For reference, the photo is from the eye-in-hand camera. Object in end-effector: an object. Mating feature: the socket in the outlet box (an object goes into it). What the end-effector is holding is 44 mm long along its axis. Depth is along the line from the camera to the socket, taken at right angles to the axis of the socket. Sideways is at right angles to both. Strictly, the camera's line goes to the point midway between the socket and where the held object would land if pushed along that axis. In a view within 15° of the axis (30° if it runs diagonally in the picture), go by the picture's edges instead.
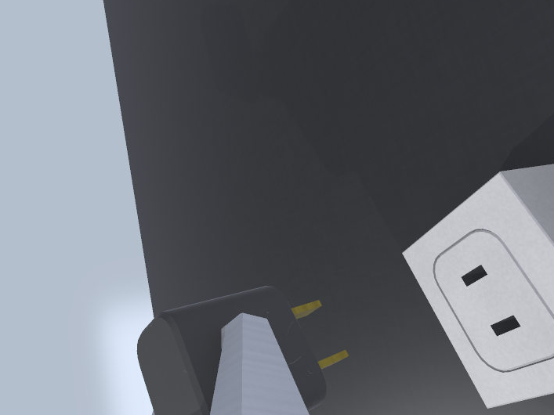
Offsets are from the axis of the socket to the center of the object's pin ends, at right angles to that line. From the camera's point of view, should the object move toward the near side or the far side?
Toward the near side.
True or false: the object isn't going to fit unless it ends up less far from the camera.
True
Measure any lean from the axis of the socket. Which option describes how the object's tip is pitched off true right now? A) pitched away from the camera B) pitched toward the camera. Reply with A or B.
A
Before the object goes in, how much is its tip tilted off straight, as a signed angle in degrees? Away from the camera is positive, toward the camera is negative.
+18°
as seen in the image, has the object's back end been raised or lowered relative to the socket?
it's been lowered.
